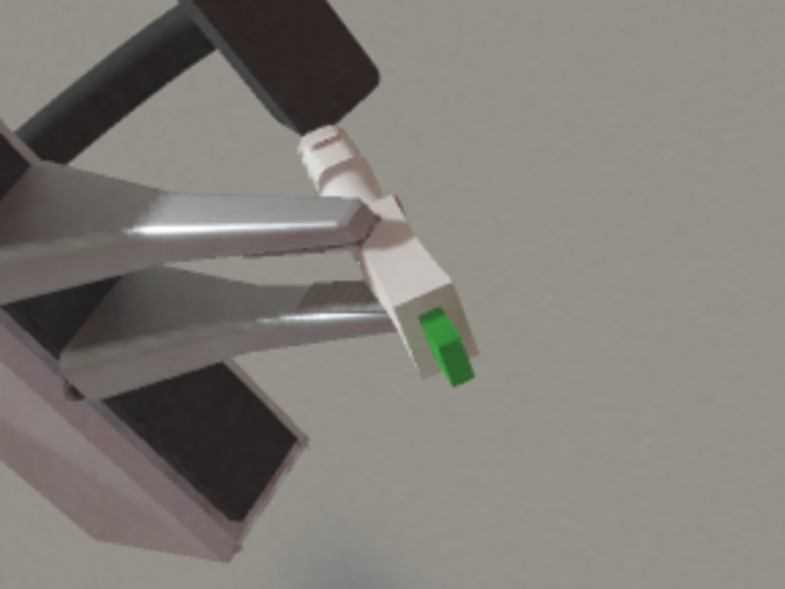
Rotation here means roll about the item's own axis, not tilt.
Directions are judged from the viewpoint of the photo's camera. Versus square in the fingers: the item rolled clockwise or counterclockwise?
clockwise

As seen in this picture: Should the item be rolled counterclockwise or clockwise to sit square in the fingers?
counterclockwise

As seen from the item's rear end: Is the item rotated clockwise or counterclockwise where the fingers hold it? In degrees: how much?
counterclockwise, 16 degrees

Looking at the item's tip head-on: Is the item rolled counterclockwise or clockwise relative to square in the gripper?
clockwise
